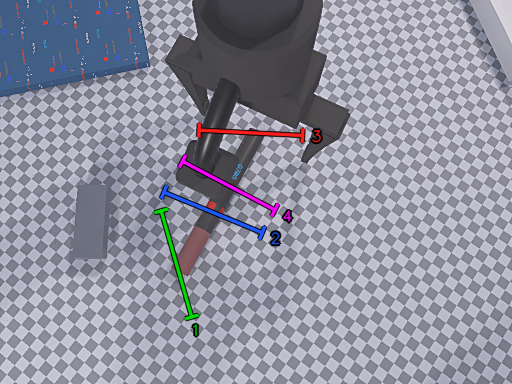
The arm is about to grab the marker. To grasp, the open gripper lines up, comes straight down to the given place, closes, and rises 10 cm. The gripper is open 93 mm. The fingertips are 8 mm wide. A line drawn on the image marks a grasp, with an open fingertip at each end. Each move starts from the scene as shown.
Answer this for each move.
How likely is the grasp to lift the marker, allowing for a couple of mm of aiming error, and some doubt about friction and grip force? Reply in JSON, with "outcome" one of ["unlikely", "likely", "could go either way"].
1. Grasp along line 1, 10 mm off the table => {"outcome": "unlikely"}
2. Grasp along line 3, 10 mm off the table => {"outcome": "unlikely"}
